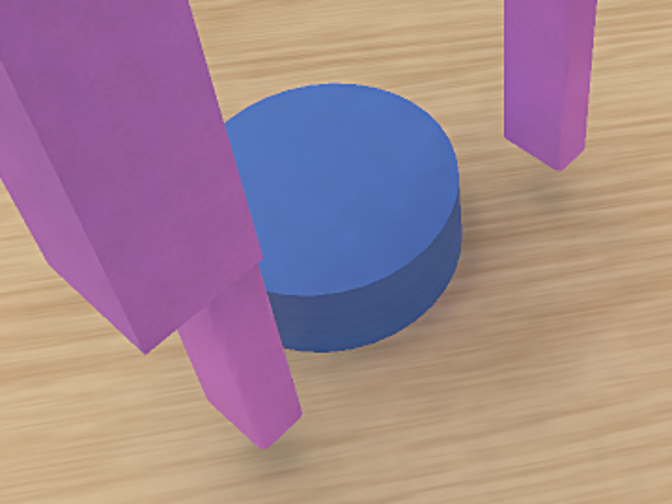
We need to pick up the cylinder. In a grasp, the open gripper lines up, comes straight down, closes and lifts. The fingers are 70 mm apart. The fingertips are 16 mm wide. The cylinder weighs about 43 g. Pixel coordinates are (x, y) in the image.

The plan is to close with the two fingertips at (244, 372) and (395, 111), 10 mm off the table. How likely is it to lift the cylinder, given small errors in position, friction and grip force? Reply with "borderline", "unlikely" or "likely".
likely
